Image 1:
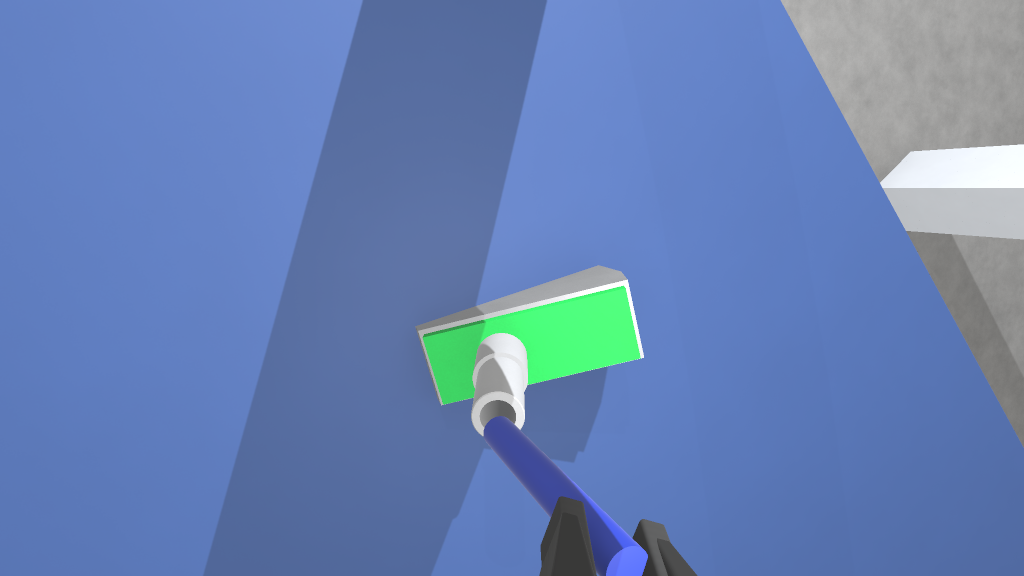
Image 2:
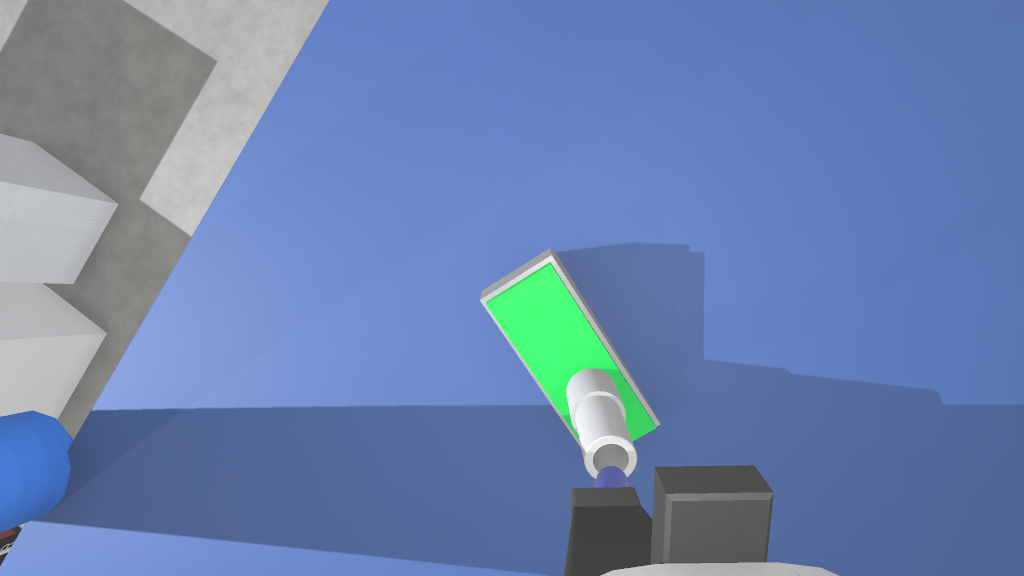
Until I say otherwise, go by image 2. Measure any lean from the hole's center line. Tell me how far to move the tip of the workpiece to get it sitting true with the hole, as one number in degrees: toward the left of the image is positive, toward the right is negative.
5°
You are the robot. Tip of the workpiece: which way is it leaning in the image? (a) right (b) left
a
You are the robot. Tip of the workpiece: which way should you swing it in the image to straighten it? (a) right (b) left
b
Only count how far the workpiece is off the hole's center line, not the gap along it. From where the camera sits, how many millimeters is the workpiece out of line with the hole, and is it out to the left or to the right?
1.9 mm, to the left
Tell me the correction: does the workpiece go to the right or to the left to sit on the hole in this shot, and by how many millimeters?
To the right, 1.9 millimeters
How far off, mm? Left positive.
1.9 mm
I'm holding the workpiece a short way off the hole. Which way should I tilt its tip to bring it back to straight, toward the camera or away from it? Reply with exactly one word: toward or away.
toward
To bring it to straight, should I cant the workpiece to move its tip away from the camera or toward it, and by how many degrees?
Tip toward the camera, 22°
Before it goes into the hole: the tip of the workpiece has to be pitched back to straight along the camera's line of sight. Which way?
Toward the lens
